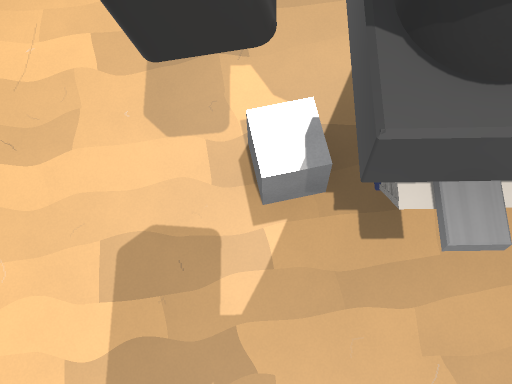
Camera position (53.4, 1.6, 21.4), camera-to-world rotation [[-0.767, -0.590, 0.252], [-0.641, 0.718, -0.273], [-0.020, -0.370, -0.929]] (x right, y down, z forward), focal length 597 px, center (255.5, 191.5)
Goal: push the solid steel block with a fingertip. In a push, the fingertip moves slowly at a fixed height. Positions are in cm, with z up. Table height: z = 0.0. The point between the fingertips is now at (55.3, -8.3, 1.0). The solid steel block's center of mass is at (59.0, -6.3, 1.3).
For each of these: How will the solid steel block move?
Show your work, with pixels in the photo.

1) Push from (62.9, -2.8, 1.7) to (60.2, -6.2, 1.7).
Center of mass: (287, 152)
Path: (145, 154) to (259, 131)
Looking along the push, its line passes 0.9 cm left of the center of mass.
Pushing on the left turns it clockwise.
Answer: It slides, and turns clockwise by about 10° (seen from above).
